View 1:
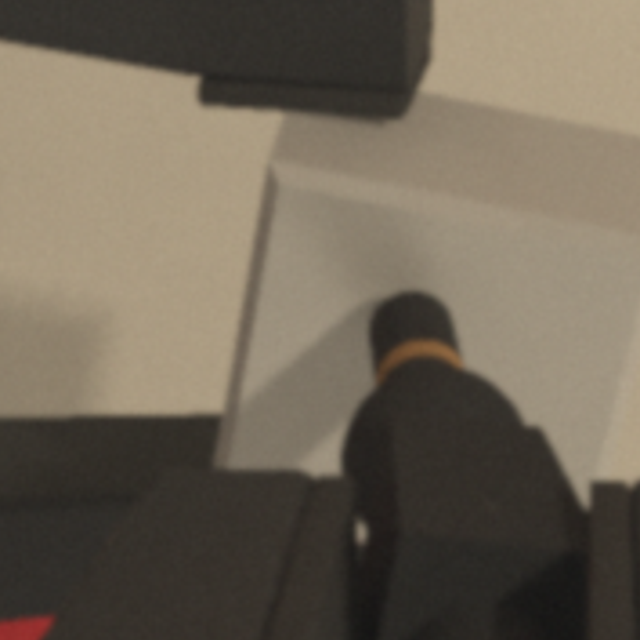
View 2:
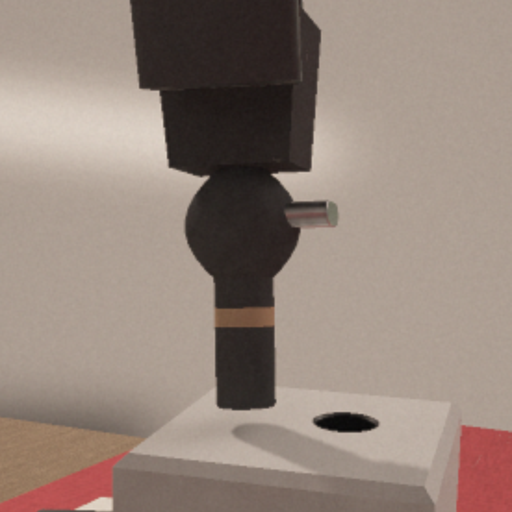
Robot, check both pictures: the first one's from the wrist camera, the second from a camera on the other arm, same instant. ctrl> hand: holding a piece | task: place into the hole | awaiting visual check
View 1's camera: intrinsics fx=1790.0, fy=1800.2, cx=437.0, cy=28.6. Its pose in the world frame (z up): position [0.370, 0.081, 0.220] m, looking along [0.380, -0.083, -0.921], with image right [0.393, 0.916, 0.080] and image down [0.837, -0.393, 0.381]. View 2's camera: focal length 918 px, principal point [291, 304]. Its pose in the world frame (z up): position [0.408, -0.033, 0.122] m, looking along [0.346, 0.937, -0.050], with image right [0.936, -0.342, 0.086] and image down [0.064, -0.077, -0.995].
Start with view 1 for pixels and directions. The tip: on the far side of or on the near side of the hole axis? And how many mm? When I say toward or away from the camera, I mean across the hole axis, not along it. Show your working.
View 1: tip at [410, 328], hole at [450, 439]
View 2: tip at [246, 406], hole at [345, 422]
Let g be the gap along the axis, d the offset away from view 1's camera, and s the offset to the right in view 1
s ≈ -3.9 mm
In view 1 it looks -7.7 mm out along the axis: 0.53 g + 0.85 d + 0.02 s = -7.7
In view 2 it looks 1.3 mm out along the axis: 0.95 g - 0.03 d + 0.3 s = 1.3
Solving: g = 2.3 mm, d = -10.4 mm
Final answer: Near side, 10.4 mm
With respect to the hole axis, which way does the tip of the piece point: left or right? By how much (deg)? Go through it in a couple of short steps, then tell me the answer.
Tip at [410, 328]
30 mm back along its center line: [454, 556]
If it were straight, that would be at [376, 579]
The difference has a component of 75.5 px right
At about 17.17 px/mm, that's 75.5 / 17.17 = 4.4 mm
Its rear end leans asin(4.4 / 30) = 8° that way, so its tip points left
Final answer: Left, 8°
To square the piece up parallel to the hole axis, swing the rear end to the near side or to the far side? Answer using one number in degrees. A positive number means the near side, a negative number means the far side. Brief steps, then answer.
If it were straight, the piece would be seen about 29° from end-on
It's seen about 26° from end-on
Its rear end leans 29 - 26 = 3° to the near side, so its tip points to the far side
Final answer: -3
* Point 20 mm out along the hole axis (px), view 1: [436, 602]
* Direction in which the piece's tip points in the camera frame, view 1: [-0.10, -0.28, 0.95]
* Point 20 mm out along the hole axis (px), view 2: [351, 241]
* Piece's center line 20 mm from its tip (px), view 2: [242, 219]
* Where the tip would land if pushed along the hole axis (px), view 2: [245, 426]
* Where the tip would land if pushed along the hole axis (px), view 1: [412, 313]
